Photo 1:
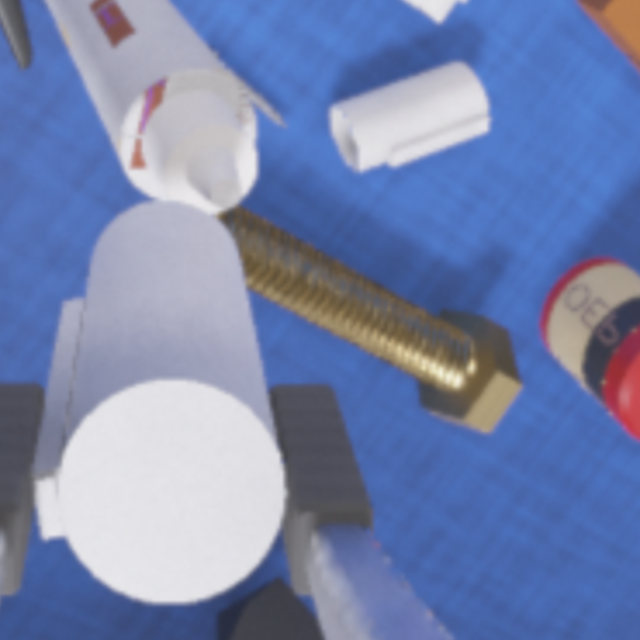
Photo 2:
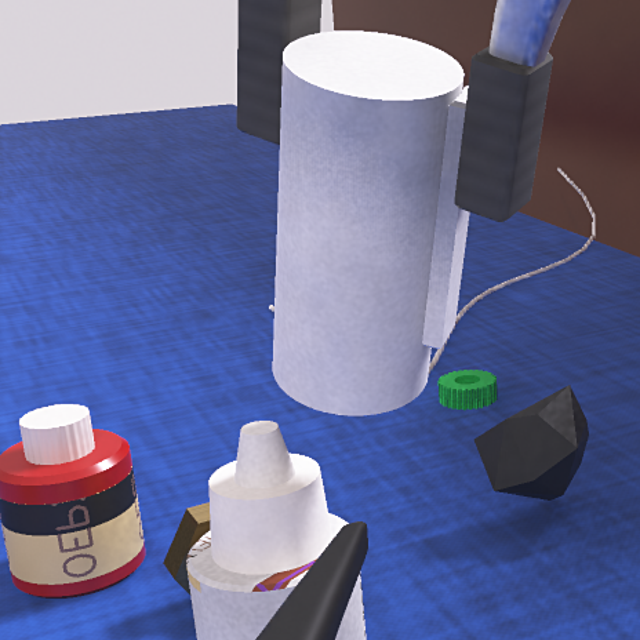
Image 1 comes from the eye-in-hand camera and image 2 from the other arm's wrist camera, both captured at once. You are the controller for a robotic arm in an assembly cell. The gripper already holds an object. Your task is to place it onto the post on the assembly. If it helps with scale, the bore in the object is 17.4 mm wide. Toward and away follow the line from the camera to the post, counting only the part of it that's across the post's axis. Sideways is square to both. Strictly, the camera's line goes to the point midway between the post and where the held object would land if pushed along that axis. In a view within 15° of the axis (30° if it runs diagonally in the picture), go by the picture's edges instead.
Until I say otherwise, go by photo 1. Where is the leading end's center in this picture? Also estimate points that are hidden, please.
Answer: [165, 273]
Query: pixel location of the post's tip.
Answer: [226, 193]
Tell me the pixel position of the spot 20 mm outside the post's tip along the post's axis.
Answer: [280, 277]
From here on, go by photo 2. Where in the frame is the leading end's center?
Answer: [351, 370]
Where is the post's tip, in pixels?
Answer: [259, 427]
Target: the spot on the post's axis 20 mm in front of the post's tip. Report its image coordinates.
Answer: [242, 281]
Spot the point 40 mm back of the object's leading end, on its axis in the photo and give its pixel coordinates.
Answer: [373, 84]
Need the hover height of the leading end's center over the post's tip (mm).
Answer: 7.0 mm
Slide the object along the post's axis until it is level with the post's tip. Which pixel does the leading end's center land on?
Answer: [355, 419]
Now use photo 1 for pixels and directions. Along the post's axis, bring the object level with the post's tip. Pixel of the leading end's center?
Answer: [152, 244]
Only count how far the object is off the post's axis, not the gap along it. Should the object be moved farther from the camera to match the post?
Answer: No
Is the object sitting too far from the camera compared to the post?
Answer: Yes
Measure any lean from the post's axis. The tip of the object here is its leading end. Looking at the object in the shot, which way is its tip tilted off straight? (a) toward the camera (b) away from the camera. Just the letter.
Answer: b
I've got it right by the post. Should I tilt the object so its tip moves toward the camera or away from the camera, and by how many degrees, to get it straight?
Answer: Tip toward the camera, 15°
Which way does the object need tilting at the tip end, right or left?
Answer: Left
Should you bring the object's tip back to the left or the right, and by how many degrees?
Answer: The left, 9°
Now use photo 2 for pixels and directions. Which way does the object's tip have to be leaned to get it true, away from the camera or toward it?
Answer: Toward
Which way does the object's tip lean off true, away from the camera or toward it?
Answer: Away
